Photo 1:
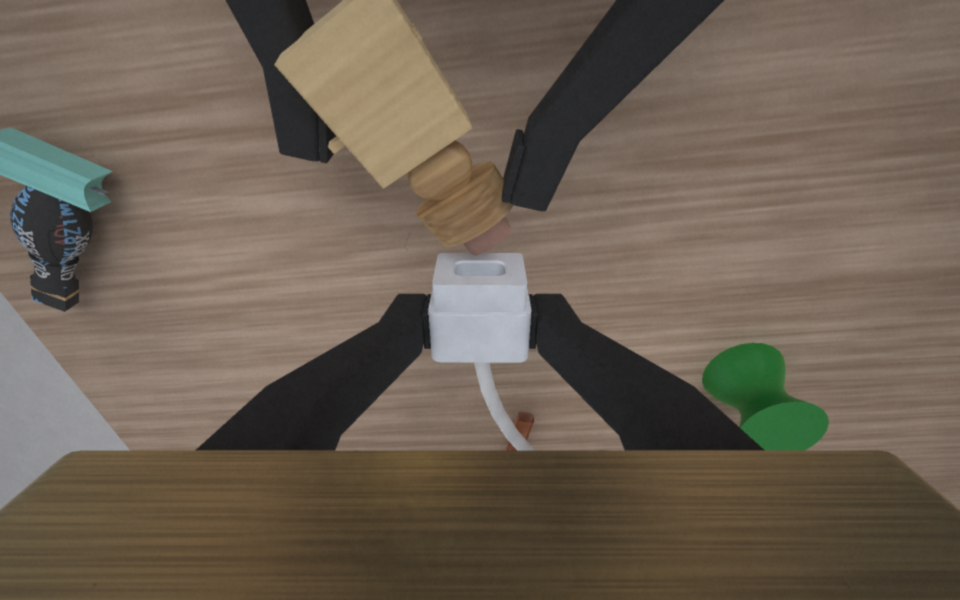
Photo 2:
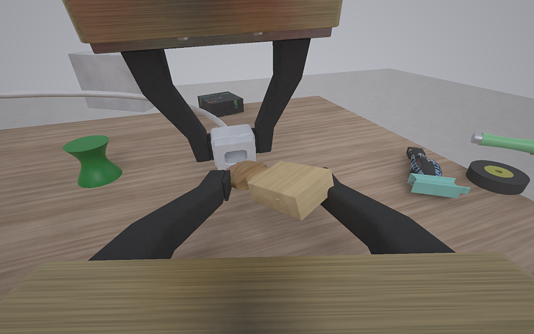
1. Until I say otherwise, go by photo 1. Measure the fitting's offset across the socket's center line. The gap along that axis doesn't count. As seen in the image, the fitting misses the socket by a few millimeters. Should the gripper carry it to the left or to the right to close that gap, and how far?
To the left, 3 mm
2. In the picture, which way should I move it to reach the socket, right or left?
left
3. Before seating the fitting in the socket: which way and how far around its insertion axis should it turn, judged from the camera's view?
clockwise 7°
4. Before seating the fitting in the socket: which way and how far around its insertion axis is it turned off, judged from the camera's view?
counterclockwise 7°
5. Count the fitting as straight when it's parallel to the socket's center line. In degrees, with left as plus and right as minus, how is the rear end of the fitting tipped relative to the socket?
+30°
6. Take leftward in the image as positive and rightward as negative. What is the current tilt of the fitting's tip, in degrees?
-30°
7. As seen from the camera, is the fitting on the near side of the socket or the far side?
far
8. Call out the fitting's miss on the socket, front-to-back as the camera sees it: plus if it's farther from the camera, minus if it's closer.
+6 mm
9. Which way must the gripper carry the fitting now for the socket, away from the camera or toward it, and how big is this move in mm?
Toward the camera, 6 mm.
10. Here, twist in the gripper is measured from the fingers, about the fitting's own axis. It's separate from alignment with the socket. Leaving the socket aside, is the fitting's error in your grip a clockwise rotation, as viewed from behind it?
No
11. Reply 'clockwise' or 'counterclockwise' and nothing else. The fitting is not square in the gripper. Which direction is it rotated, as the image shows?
counterclockwise
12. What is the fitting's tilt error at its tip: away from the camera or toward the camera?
The tip is off by 17° away from the camera.
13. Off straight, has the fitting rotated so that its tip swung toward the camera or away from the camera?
Away from the camera
